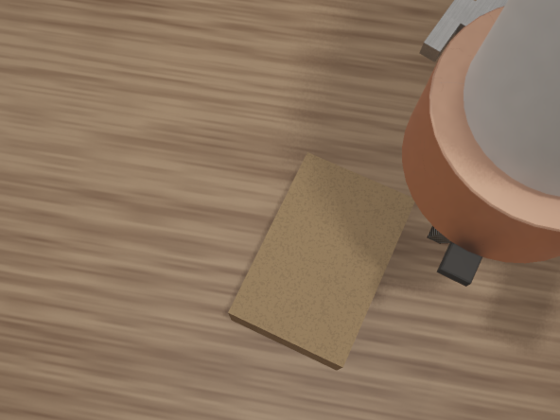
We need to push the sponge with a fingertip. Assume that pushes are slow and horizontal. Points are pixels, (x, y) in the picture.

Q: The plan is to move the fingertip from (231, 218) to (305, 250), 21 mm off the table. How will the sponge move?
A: It slides along with almost no turn.
